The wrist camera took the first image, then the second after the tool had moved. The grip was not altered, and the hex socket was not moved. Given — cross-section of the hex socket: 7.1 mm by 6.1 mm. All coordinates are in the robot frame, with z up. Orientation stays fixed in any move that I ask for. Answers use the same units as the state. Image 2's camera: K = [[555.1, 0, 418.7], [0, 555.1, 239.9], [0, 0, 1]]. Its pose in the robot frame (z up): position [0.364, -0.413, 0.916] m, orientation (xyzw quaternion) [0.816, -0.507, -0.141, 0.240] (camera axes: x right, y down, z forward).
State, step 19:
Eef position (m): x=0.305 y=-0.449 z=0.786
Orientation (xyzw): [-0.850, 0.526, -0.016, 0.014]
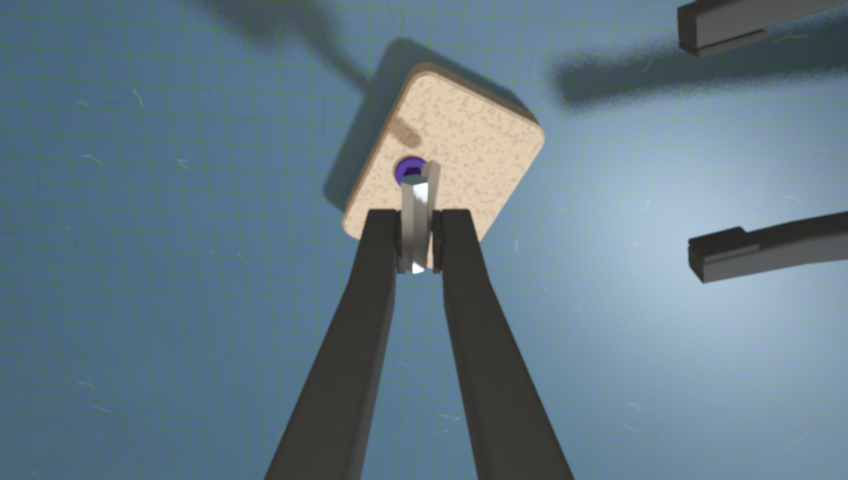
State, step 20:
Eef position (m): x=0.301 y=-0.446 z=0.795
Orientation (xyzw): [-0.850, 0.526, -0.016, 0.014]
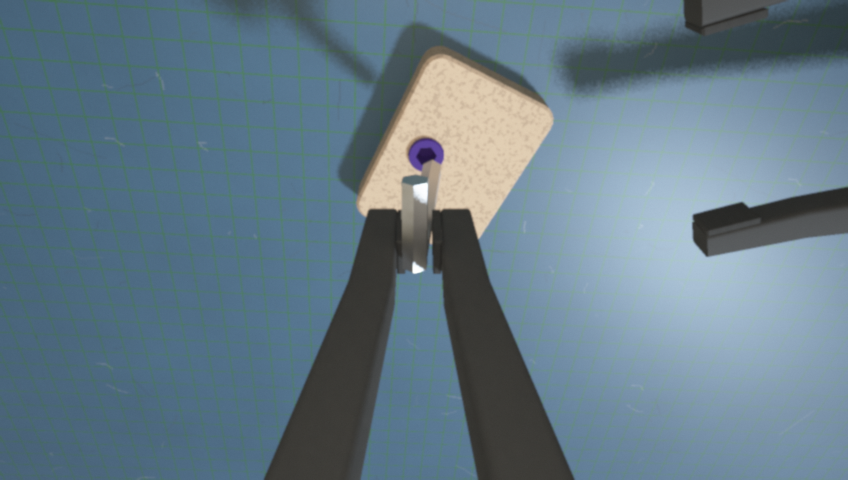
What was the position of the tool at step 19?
x=0.305 y=-0.449 z=0.786

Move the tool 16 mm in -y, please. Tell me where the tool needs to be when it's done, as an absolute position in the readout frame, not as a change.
x=0.301 y=-0.462 z=0.795

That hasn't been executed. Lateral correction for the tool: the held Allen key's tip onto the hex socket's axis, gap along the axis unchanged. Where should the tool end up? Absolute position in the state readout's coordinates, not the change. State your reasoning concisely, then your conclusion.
Now at x=0.301 y=-0.446 z=0.795
Move by x=-0.003 y=0.000 z=0.000
x: 0.301 - 0.003 = 0.298
y: -0.446 + 0.000 = -0.446
z: 0.795 + 0.000 = 0.795
Answer: x=0.298 y=-0.446 z=0.795
